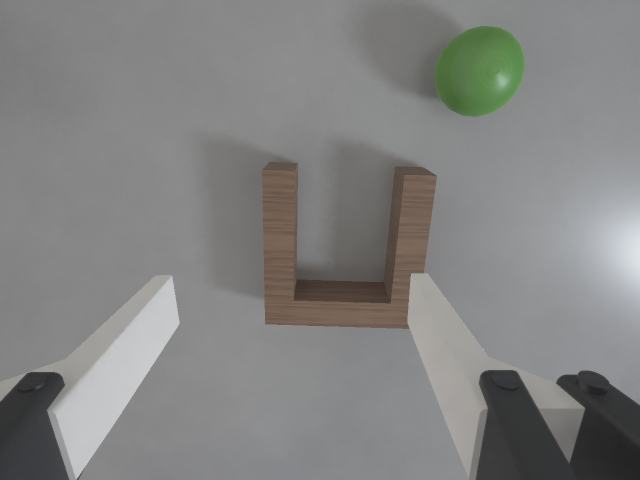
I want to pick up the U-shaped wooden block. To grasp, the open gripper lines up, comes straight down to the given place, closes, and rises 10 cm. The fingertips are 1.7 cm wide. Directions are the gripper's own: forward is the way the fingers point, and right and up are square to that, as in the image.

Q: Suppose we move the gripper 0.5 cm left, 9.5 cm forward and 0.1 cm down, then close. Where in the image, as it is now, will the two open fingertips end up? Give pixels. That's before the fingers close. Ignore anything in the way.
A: (229, 216) and (361, 215)

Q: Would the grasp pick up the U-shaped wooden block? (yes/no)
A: yes
